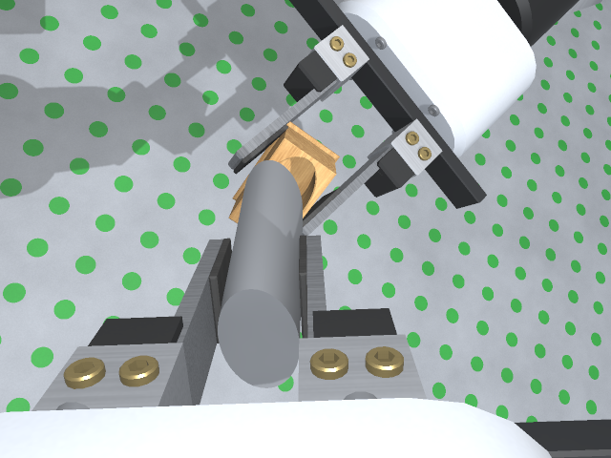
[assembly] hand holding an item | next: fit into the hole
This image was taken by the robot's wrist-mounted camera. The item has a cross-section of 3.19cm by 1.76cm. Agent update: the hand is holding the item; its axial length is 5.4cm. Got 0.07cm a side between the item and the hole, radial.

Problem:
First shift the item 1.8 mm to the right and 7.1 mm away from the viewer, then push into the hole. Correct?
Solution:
No. Swing the item's back end 3° to the left and 13° toward the viewer, pivoting on its tip. Roll it 39° clockwise, as seen from its back end. Then make that move, and push it straight in.
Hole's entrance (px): (281, 197)
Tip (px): (273, 206)
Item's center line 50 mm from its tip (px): (260, 330)
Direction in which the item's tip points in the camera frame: [0.01, -0.59, 0.81]
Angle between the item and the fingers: 15°
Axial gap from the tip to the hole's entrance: 29.8 mm
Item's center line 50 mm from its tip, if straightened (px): (255, 288)
